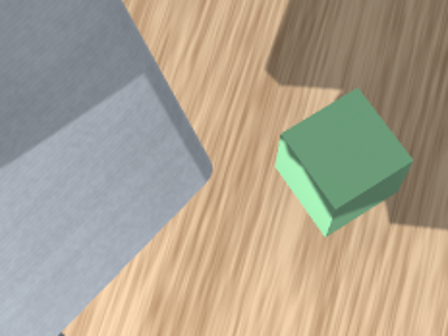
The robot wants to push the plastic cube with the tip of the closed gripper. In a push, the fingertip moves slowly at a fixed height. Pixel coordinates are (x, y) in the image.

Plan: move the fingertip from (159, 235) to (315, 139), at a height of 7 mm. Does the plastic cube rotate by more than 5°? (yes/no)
yes
